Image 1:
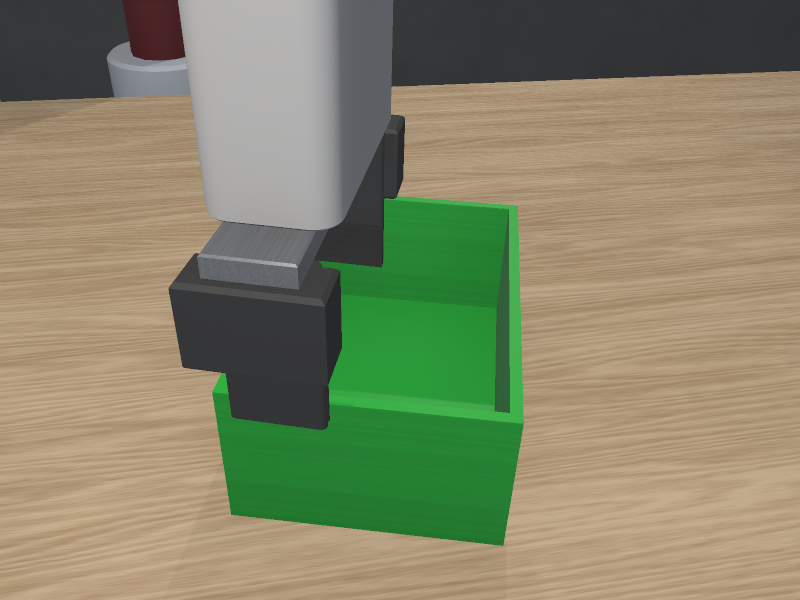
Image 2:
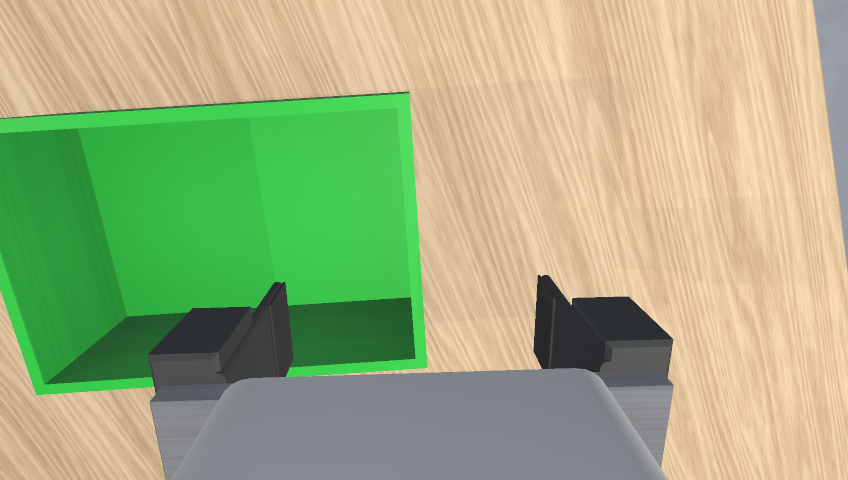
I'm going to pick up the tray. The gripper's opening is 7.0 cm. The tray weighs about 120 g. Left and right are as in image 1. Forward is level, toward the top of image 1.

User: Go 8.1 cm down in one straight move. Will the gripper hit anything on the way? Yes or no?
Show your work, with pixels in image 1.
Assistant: Path of the gripper's tip: [317, 328] to [326, 516]
Height above the table: 8.2 cm to 0.1 cm
After 7.2 cm, the body of the gripper hits the tray at [287, 401].
Answer: Yes
